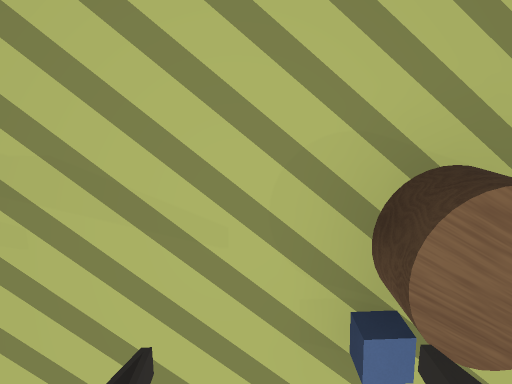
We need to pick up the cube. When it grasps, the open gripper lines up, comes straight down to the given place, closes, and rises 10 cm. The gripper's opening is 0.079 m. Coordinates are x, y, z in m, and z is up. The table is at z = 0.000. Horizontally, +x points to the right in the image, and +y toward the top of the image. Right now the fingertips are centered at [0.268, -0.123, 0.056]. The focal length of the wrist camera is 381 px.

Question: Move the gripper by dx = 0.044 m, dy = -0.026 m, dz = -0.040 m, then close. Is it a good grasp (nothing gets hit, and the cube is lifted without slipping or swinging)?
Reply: Yes.

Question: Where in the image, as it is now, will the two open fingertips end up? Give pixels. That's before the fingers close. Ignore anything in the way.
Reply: [286, 352] and [475, 350]
